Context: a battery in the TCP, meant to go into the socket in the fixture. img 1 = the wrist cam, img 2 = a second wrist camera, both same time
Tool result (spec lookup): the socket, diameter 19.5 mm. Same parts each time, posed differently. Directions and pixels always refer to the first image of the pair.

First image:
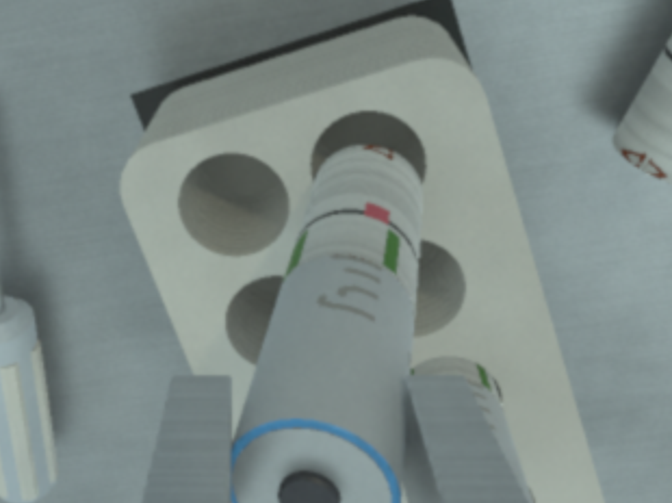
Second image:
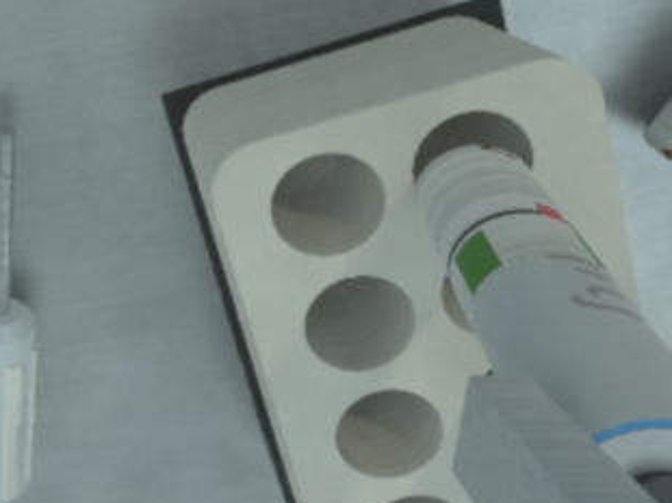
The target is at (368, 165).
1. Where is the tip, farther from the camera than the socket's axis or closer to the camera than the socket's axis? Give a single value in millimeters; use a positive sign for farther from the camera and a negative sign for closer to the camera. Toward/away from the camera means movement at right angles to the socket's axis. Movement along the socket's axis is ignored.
4.3
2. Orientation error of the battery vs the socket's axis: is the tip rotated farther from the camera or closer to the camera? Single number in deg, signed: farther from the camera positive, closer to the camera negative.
-5
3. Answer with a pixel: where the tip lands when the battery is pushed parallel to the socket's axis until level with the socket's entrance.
(367, 189)

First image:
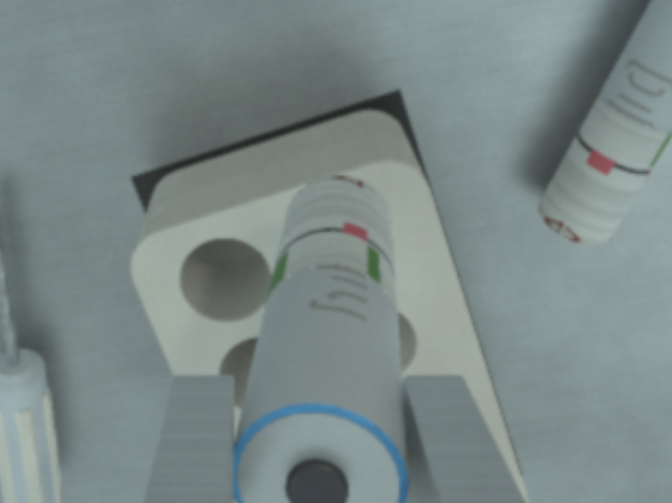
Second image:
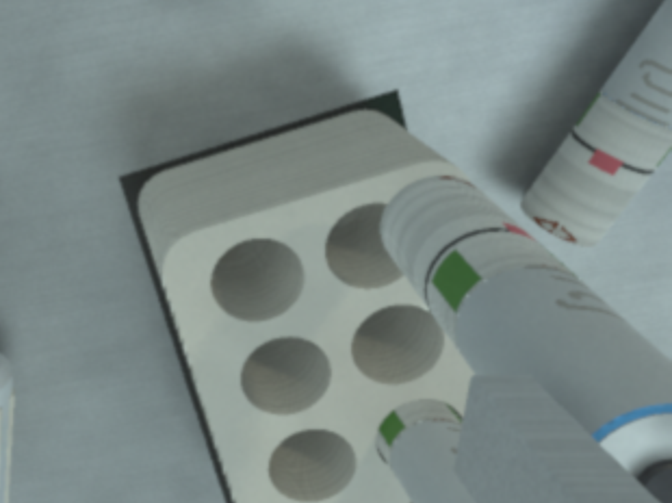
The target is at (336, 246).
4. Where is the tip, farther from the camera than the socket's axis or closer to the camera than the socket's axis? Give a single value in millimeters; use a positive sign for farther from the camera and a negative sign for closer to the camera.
-17.1
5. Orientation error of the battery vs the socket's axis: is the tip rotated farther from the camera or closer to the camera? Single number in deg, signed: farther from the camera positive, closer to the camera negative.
2
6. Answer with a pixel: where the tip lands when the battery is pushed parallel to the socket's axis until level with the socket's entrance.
(328, 169)

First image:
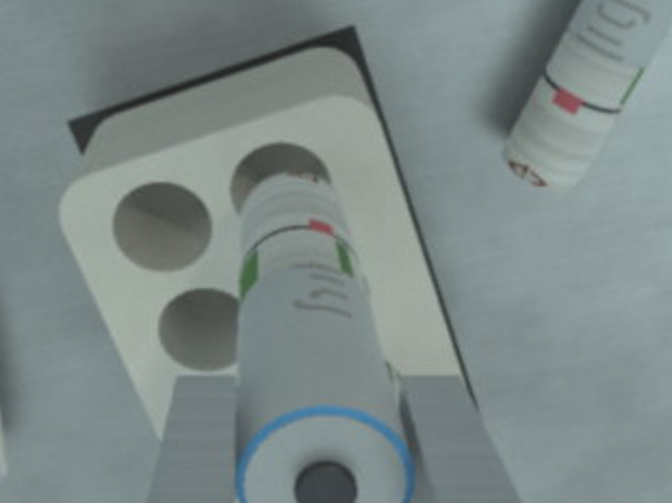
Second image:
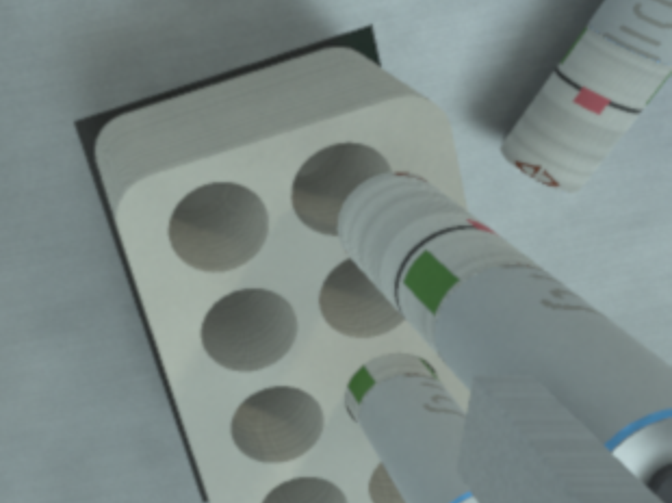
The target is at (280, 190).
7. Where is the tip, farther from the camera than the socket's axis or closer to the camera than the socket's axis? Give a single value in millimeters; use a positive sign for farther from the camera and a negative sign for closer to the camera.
-1.6
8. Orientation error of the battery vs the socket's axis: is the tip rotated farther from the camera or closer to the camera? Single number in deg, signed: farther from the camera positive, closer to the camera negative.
2
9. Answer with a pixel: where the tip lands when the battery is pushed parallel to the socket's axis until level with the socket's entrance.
(289, 181)

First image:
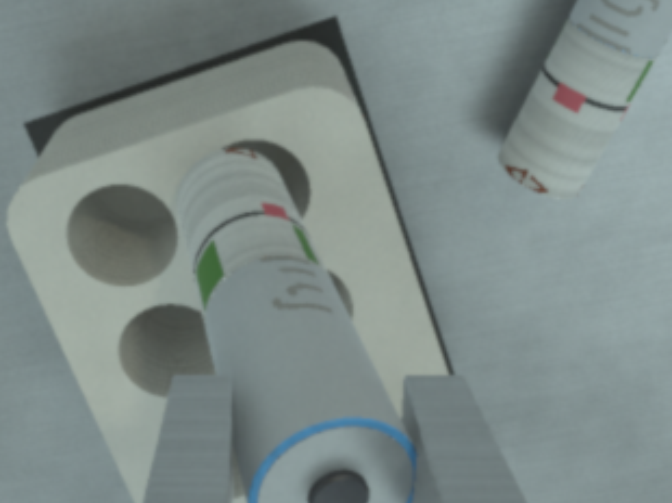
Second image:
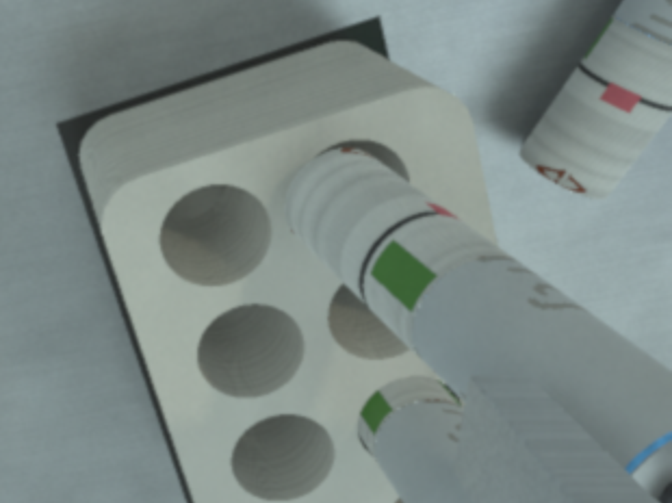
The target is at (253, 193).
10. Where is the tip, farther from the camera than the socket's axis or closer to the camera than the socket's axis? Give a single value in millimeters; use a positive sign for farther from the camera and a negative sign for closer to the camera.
-0.1
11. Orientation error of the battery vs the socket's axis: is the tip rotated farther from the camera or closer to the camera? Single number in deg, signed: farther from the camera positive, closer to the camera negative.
-5
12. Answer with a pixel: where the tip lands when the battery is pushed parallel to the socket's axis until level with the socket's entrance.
(230, 192)

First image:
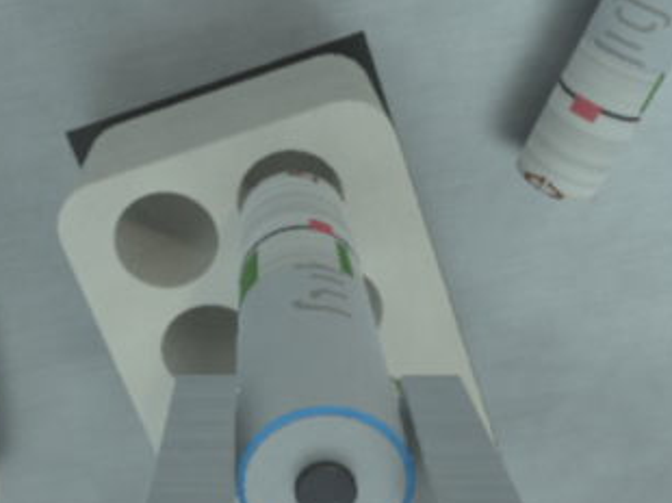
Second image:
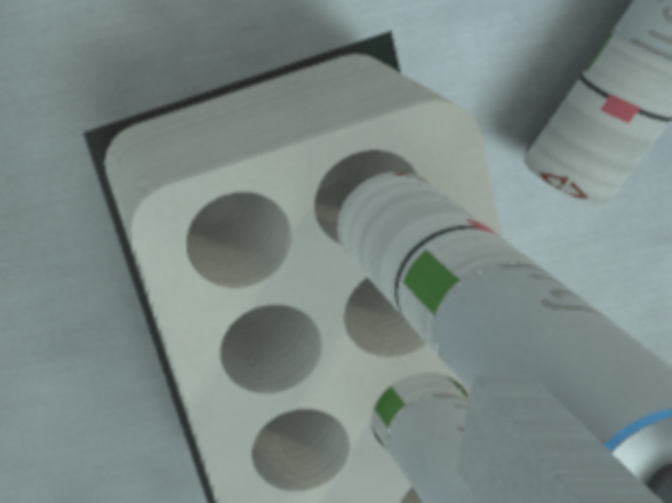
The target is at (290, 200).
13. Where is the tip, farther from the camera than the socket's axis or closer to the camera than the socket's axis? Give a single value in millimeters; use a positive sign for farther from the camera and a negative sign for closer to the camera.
0.0
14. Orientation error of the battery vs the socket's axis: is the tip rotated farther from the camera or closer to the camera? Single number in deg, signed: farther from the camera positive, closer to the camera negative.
0
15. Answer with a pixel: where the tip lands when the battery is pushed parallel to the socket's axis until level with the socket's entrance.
(290, 200)
